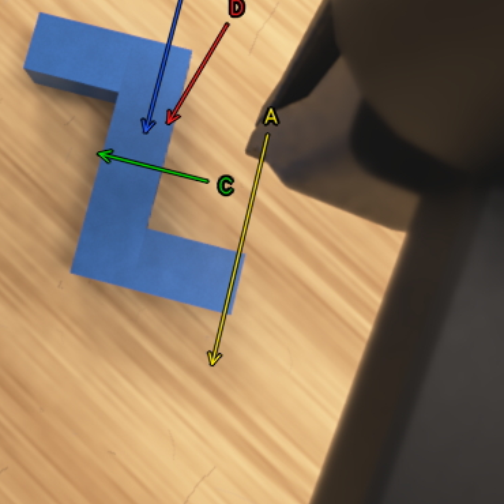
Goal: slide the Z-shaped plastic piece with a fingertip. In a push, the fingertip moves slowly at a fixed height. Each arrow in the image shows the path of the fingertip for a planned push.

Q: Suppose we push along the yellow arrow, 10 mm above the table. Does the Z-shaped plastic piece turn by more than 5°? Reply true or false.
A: true
